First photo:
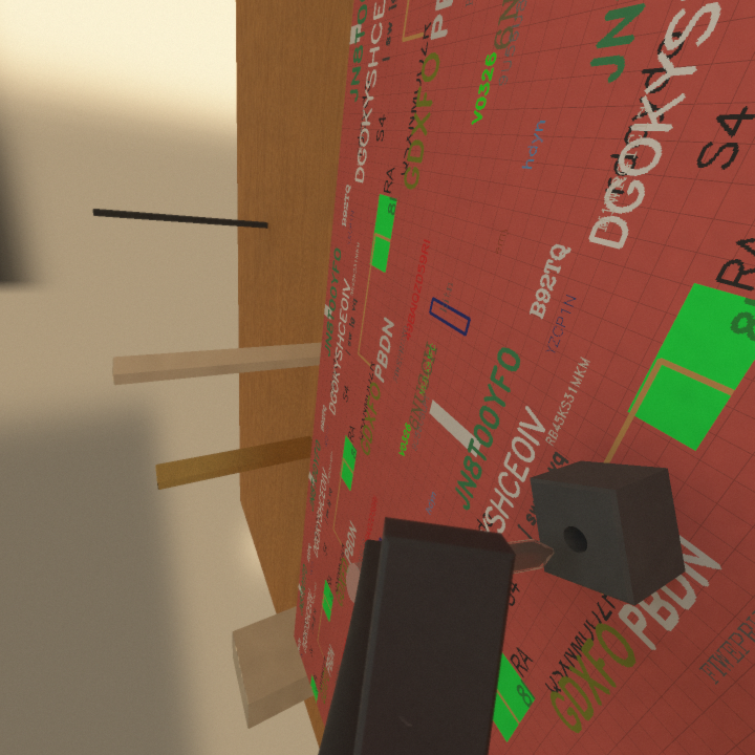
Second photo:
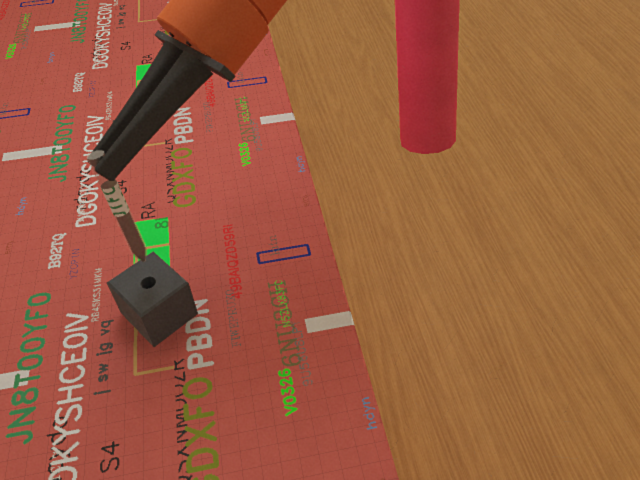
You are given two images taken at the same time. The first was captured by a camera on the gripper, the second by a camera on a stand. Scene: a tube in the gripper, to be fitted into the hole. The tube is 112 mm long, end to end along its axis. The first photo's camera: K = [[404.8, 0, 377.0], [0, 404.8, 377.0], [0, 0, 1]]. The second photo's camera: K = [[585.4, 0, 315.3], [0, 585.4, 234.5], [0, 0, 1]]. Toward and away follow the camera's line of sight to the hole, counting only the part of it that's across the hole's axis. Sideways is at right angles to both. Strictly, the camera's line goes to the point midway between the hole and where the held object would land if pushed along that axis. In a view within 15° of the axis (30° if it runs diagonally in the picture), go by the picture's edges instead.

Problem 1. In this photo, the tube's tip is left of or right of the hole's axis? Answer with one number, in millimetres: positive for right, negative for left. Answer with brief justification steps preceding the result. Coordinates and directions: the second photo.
Tip at x=144, y=261, hole at x=148, y=282
Gap along the axis ≈ 25.0 mm
Pushed straight in, it lands at x=150, y=278
Its miss has a component of 3.7 px right
Scale that way ≈ 1.12 px/mm
Offset = 3.7 / 1.12 = 3.3 mm
Answer: +3.3
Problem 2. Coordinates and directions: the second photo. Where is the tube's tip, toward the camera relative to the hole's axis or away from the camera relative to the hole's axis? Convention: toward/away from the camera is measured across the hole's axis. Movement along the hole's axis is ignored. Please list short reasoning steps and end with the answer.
The second photo: tip at x=144, y=261, hole at x=148, y=282
The first photo: tip at x=551, y=551, hole at x=575, y=539
Let g be the gap along the axis, d the offset away from the second photo's camera, and s the offset to the right in the second photo
s ≈ 3.3 mm
In the second photo it looks 19.4 mm out along the axis: 0.65 g + 0.76 d = 19.4
In the first photo it looks 13.2 mm out along the axis: 0.68 g - 0.57 d - 0.46 s = 13.2
Solving: g = 25.1 mm, d = 4.1 mm
Answer: Away
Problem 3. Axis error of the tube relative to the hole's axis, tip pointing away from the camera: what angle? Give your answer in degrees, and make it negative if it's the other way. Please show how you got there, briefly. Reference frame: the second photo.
Tip at x=144, y=261
50 mm back along its center line: x=123, y=217
If it were straight, that would be at x=129, y=223
The difference has a component of 8.3 px away from the camera
At about 0.82 px/mm, that's 8.3 / 0.82 = 10.1 mm
Its rear end leans asin(10.1 / 50) = 12° that way, so its tip points toward the camera
Answer: -12
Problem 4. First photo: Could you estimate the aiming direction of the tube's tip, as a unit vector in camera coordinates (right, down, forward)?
[0.87, 0.10, 0.49]
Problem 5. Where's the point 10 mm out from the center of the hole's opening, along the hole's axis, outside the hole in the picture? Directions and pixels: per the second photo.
x=145, y=276
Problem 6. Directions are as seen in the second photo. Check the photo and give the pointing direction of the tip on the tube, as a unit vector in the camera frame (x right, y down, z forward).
[0.16, 0.77, 0.62]
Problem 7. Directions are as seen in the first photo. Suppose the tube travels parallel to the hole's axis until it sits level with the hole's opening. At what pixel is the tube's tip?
x=581, y=536
